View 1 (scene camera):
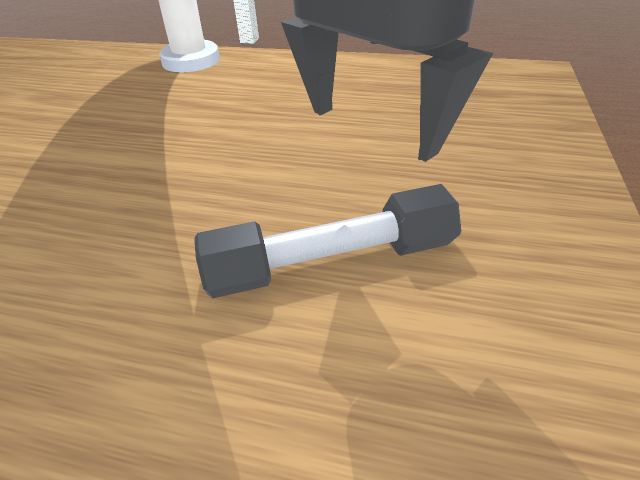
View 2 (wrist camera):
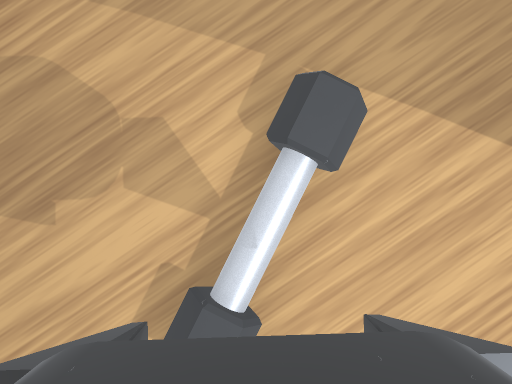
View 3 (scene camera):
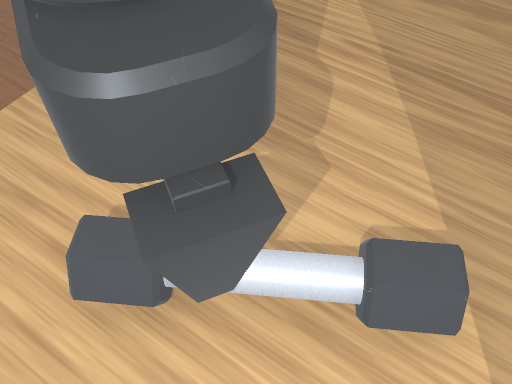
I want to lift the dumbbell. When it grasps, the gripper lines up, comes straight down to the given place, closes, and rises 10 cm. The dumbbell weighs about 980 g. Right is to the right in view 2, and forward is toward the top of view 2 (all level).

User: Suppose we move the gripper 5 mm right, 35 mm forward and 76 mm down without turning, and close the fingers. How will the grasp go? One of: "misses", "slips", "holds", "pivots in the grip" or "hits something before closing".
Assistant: slips
